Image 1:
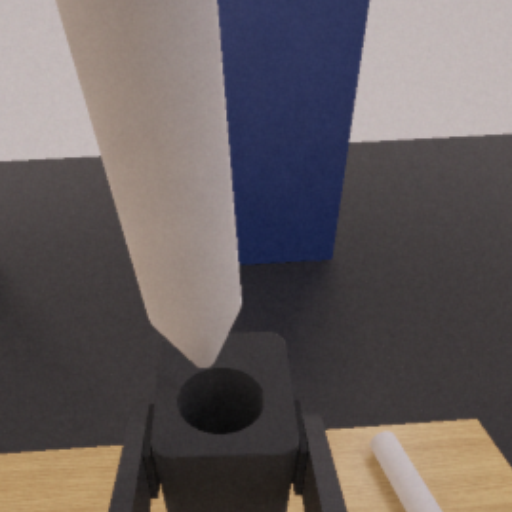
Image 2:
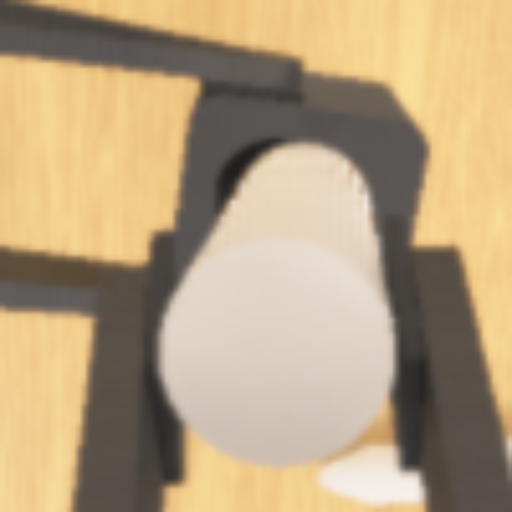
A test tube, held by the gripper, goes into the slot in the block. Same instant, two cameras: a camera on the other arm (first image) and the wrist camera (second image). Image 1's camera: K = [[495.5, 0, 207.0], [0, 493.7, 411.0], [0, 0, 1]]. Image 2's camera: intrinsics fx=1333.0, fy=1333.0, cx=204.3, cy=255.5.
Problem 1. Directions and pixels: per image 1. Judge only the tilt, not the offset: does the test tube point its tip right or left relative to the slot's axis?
Right

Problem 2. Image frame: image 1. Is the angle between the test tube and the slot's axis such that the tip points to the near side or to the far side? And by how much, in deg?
Far side, 4 degrees

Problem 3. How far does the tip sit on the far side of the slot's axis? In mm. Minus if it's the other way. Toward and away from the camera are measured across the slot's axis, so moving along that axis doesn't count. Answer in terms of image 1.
4.7

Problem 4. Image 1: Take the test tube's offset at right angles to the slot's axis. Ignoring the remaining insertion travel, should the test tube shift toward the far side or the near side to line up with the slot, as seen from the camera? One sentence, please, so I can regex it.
It should shift toward the near side.
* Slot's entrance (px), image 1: (220, 399)
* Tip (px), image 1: (204, 360)
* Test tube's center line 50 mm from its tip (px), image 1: (168, 166)
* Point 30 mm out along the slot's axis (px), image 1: (217, 308)
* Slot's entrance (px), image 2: (275, 201)
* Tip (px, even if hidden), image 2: (305, 195)
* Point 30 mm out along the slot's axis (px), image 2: (277, 240)
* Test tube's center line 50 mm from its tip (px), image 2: (297, 241)
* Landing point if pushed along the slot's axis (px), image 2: (303, 184)
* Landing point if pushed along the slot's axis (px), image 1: (206, 386)

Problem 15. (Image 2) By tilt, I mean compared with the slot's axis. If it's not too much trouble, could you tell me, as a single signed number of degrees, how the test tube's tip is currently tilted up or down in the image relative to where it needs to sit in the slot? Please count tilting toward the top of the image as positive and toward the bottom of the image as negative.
-5°

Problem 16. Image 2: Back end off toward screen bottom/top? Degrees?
Toward screen top, 5°
